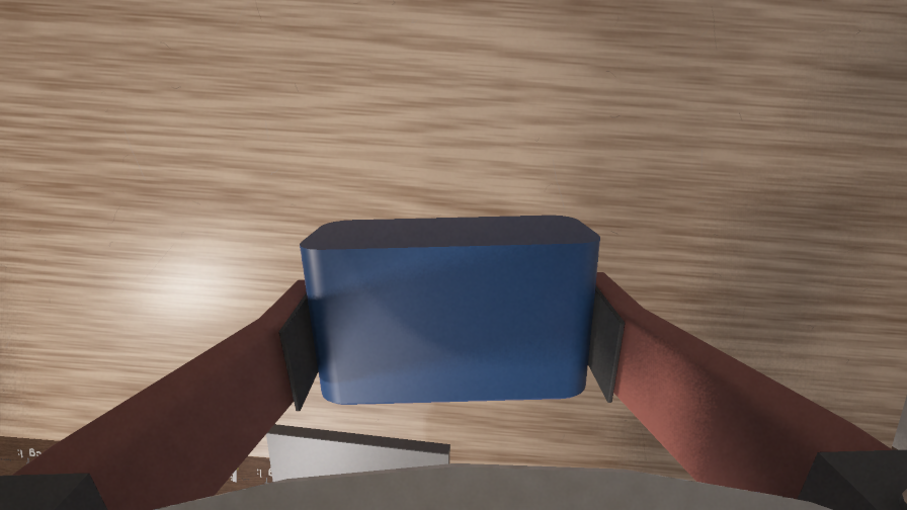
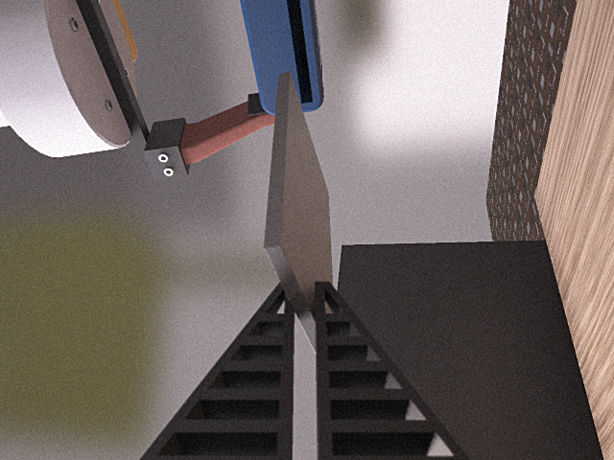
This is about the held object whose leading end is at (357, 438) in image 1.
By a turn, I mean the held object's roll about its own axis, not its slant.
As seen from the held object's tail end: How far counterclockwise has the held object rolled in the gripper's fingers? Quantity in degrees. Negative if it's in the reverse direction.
16
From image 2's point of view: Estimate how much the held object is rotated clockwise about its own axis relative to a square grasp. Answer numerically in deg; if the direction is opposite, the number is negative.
-16
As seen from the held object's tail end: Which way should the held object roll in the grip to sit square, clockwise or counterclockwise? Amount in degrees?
16° clockwise
